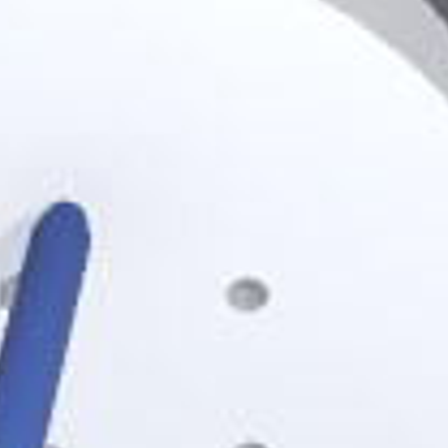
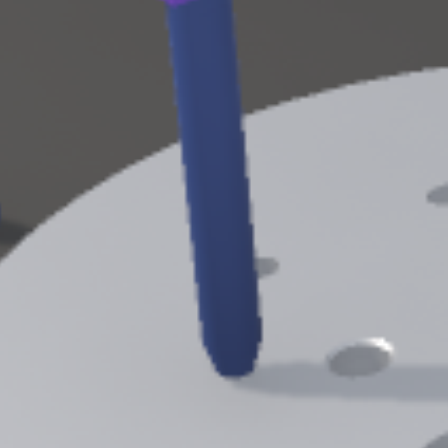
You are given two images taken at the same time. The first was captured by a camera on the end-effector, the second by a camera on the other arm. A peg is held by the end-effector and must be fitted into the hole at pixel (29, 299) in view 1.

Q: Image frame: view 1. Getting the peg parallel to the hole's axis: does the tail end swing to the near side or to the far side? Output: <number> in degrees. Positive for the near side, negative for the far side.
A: 2.8
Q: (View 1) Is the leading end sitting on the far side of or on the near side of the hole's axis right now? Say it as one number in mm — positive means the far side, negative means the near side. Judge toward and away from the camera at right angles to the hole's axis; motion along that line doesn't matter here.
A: -12
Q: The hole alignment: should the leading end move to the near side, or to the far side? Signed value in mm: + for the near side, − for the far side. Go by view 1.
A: -12
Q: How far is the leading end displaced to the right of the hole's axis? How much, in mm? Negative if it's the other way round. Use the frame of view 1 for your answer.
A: 3
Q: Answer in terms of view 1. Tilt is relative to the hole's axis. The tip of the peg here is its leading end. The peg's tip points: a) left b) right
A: b
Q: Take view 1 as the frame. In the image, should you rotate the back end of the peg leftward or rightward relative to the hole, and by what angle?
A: Rightward, 4.8°
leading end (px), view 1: (66, 217)
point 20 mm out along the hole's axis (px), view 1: (11, 435)
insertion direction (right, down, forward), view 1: [0.05, -0.64, 0.77]
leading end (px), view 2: (234, 366)
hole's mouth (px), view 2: (359, 357)
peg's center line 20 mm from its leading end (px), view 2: (217, 186)
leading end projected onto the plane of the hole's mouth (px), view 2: (236, 377)
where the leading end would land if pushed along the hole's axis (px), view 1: (67, 209)
